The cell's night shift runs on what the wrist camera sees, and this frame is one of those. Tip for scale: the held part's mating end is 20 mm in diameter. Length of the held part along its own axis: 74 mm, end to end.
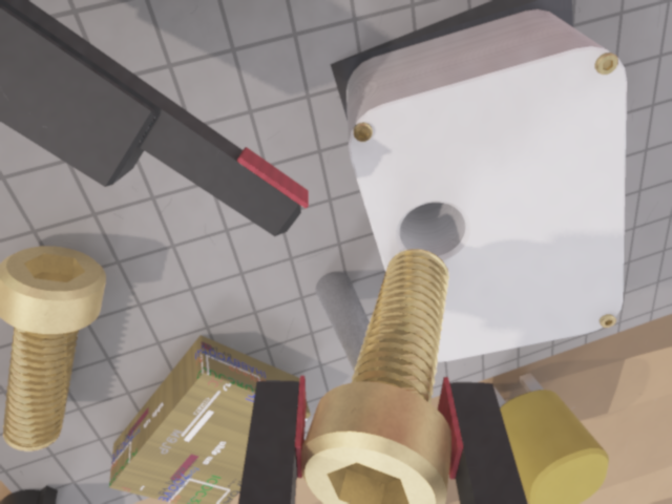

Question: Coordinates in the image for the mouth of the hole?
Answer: [433, 232]

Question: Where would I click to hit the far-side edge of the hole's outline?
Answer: [438, 258]

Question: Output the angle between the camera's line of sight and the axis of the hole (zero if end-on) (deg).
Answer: 35

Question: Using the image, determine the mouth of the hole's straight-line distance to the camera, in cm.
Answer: 16.6 cm

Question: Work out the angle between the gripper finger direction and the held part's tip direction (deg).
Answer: 15

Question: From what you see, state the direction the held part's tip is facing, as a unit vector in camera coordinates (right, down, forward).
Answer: [0.26, -0.56, 0.79]

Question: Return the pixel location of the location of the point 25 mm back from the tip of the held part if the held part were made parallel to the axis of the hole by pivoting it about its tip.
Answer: [429, 329]

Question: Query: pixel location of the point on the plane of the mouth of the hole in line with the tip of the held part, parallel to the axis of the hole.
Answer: [415, 262]

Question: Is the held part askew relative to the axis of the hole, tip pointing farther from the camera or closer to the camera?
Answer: Farther

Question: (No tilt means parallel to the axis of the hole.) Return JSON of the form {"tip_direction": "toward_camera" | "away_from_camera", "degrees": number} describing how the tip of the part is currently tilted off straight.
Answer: {"tip_direction": "away_from_camera", "degrees": 4}

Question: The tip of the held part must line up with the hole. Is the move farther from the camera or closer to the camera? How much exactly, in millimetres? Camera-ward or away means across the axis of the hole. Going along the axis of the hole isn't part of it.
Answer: 9.8 mm closer

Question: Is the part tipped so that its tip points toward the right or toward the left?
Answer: Its tip points toward the right.

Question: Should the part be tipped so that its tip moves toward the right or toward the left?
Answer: Its tip should move toward the left.

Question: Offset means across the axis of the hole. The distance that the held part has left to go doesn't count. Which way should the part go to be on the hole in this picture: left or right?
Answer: right

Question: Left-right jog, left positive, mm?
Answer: -7.3 mm
